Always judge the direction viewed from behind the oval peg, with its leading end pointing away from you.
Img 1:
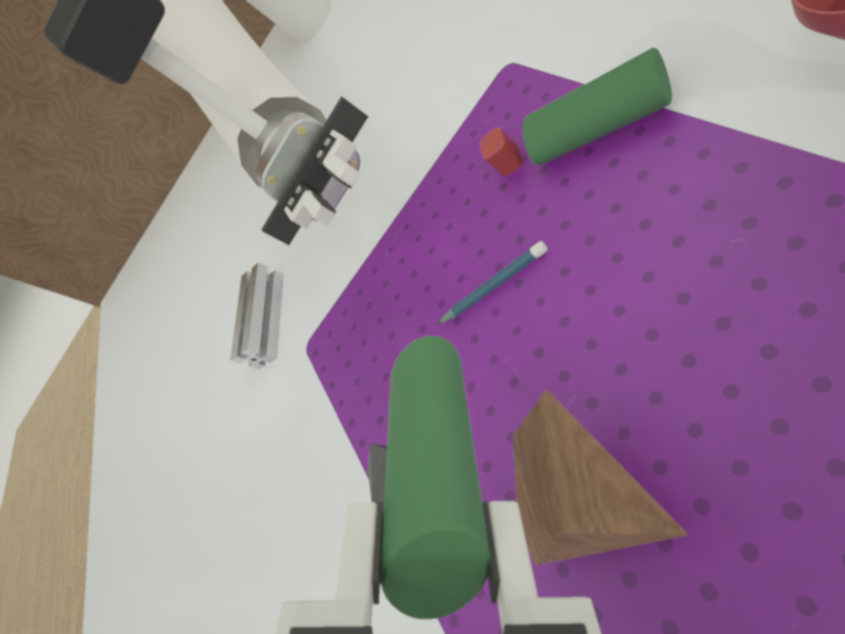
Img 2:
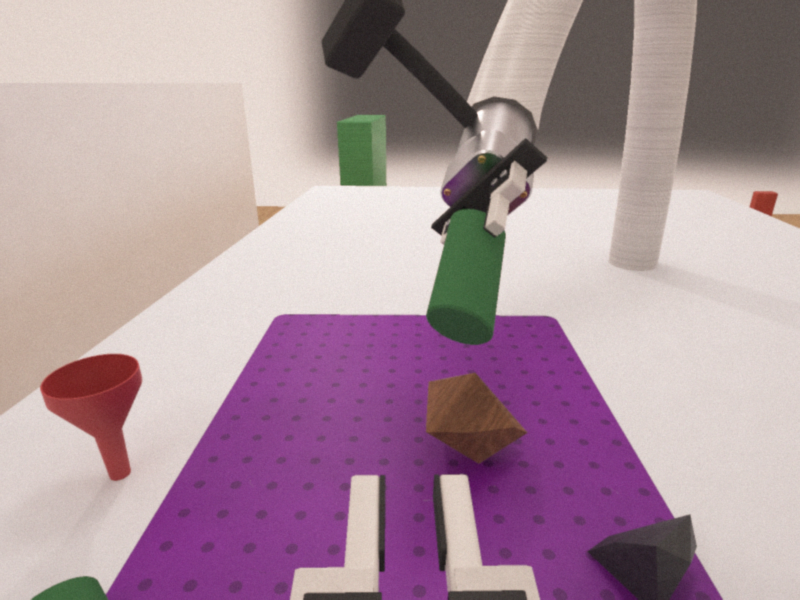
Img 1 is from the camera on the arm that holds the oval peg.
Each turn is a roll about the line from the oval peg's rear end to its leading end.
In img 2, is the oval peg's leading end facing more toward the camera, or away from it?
toward
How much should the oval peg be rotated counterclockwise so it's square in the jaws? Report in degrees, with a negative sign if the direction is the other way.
11.1
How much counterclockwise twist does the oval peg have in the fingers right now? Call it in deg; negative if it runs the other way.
-11.1
